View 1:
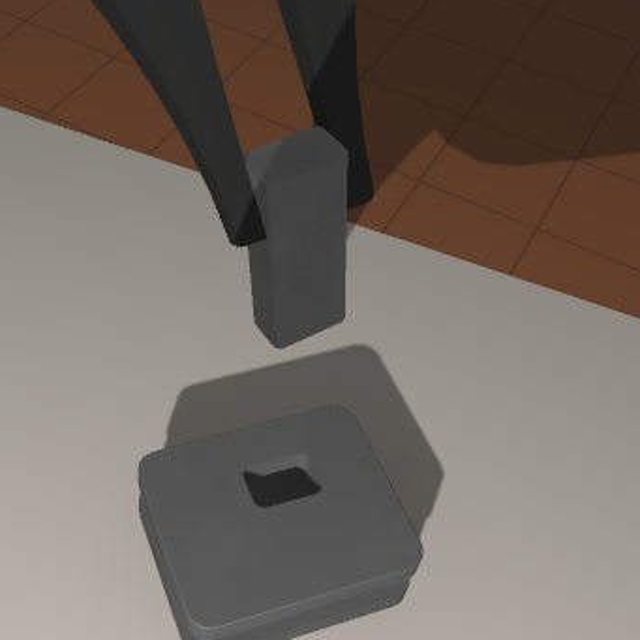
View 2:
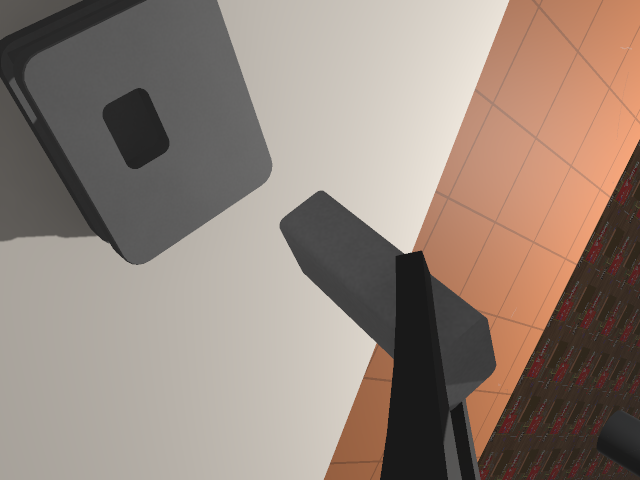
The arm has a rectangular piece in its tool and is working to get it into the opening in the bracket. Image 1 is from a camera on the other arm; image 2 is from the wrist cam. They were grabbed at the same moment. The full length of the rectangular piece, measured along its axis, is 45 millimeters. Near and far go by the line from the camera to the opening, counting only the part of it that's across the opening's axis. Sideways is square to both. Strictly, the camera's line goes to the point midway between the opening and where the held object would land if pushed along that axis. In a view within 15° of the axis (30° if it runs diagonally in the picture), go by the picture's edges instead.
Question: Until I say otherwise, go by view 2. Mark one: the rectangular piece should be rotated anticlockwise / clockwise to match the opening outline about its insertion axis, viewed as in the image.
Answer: clockwise
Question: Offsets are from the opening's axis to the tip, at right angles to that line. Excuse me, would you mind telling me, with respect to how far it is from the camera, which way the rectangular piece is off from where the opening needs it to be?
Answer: Too far from the camera
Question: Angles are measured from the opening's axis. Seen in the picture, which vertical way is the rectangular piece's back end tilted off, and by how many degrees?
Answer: Down, 8°
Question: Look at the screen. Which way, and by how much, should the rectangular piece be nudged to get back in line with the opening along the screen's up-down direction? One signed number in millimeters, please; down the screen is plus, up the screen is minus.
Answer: -0.9 mm
